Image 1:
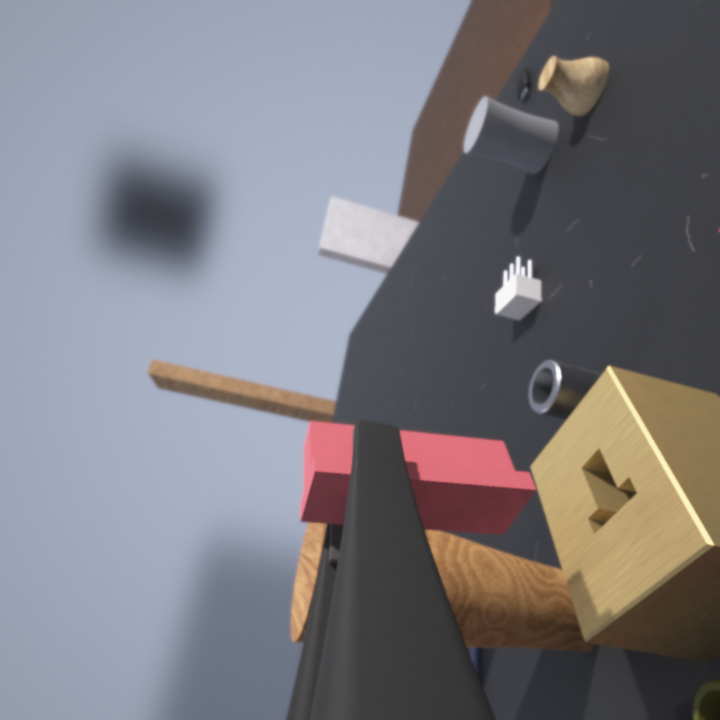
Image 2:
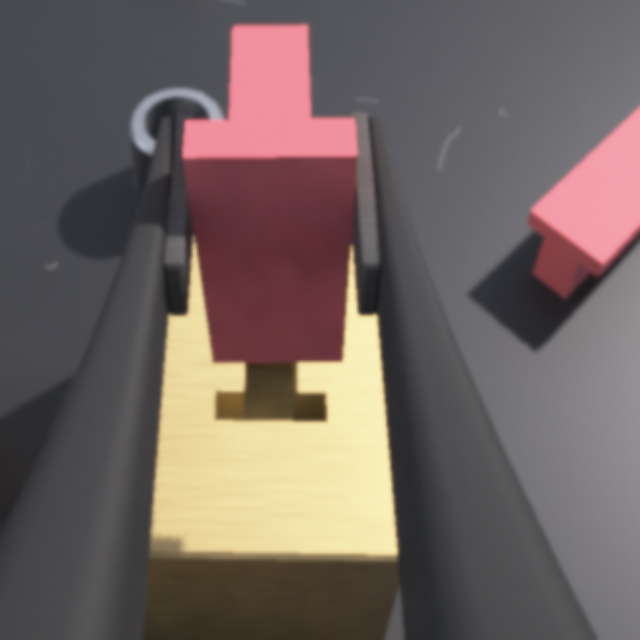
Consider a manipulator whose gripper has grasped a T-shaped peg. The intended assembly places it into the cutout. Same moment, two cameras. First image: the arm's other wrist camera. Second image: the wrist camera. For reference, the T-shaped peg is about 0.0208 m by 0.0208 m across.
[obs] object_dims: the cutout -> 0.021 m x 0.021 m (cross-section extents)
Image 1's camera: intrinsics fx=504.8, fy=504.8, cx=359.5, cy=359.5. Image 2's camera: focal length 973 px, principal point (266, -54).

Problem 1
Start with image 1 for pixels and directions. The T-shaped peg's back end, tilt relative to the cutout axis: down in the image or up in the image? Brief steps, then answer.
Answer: Tip at (507, 481)
50 mm back along its center line: (332, 465)
If it were straight, that would be at (335, 444)
The difference has a component of 21.6 px down in the image
At about 3.87 px/mm, that's 21.6 / 3.87 = 5.6 mm
Its back end leans asin(5.6 / 50) = 6° that way, so its tip points up in the image
Final answer: Down
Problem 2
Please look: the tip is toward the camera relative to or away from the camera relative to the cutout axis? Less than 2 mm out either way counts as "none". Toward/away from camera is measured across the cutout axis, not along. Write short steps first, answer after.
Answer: Image 1: tip at (507, 481), cutout at (601, 484)
Image 2: tip at (277, 300), cutout at (271, 367)
Let g be the gap along the axis, d the offset away from image 1's camera, and s the offset downward in image 1
s ≈ 4.8 mm
In image 1 it looks 23.6 mm out along the axis: 0.8 g + 0.6 d - 0.01 s = 23.6
In image 2 it looks 0.4 mm across the axis (right is positive): -0.76 d - 0.65 s = 0.4
Solving: g = 33.0 mm, d = -4.6 mm
Final answer: Toward
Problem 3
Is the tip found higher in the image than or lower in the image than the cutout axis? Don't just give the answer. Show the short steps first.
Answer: Tip at (507, 481), cutout at (601, 484)
Gap along the axis ≈ 32.9 mm
Pushed straight in, it lands at (610, 503)
Its miss has a component of 16.3 px down in the image
Scale that way ≈ 3.42 px/mm
Offset = 16.3 / 3.42 = 4.8 mm
Final answer: Lower
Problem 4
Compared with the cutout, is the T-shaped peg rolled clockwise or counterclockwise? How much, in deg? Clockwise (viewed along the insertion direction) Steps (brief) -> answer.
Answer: Across its tip, its midline runs from (496, 452) to (519, 513)
Matched to the cutout, that would run from (496, 452) to (519, 513)
So it's rolled about 0°
Final answer: 0 degrees
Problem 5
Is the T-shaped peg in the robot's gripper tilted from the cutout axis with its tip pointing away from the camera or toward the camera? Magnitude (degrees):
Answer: Away, 2 degrees
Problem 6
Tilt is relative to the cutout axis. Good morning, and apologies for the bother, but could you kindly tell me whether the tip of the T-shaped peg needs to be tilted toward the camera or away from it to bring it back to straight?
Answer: Toward
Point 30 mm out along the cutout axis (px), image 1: (511, 464)
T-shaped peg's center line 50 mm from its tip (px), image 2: (271, 119)
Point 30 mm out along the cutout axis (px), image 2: (276, 275)
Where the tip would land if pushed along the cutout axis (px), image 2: (271, 400)
